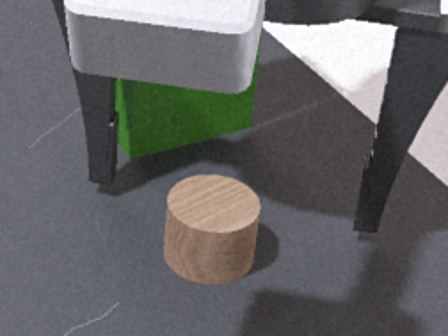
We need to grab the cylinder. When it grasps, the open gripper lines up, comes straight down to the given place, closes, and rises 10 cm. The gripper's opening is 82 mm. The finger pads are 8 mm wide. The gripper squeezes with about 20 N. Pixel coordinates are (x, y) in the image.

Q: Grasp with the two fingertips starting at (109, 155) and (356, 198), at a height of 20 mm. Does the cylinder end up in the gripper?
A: No.
